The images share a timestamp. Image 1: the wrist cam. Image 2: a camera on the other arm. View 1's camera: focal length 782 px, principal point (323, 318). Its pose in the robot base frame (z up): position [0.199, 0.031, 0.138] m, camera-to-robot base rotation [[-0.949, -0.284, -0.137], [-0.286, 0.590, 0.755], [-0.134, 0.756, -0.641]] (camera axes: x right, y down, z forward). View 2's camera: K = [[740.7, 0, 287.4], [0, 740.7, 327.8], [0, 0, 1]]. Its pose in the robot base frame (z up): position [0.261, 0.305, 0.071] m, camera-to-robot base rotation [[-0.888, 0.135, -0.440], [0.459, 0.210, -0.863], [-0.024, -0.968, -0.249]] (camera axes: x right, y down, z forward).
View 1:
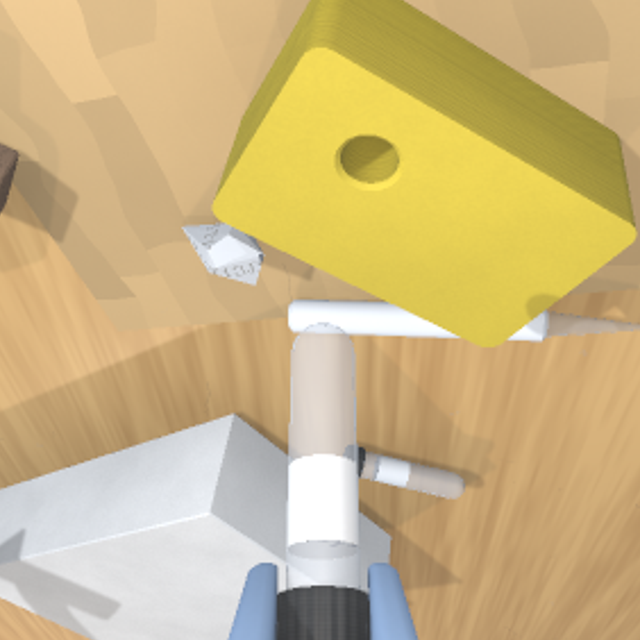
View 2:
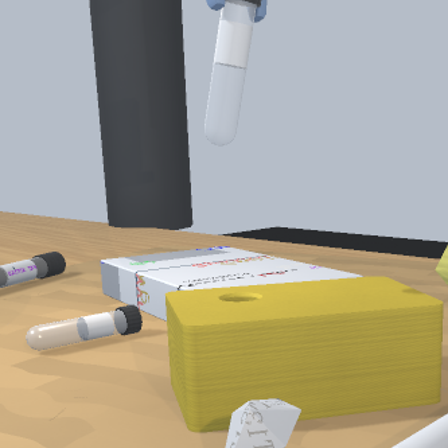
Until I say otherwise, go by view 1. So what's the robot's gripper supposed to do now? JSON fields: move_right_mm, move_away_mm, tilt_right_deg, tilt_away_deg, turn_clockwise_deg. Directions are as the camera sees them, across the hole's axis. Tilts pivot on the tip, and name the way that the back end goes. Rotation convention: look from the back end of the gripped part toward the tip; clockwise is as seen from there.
{"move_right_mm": 2.9, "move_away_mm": 3.5, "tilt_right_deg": -8, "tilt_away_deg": -8, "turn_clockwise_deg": 0}
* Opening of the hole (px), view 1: (368, 163)
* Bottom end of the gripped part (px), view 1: (323, 327)
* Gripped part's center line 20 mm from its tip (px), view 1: (323, 463)
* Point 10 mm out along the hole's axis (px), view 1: (363, 200)
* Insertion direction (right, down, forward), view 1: [0.13, -0.76, 0.64]
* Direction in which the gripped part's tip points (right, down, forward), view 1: [0.00, -0.85, 0.52]
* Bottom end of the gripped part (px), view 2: (218, 145)
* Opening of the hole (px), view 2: (240, 297)
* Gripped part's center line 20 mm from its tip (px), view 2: (229, 67)
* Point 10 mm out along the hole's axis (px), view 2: (239, 261)
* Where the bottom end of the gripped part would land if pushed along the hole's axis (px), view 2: (224, 296)
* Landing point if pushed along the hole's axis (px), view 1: (355, 145)

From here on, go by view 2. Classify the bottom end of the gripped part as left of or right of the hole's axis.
Left

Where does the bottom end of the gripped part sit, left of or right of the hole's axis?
Left

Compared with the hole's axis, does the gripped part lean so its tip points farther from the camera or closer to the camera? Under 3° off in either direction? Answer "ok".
ok

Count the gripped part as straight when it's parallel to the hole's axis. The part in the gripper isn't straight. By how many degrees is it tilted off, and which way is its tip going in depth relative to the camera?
2°, tip away from the camera
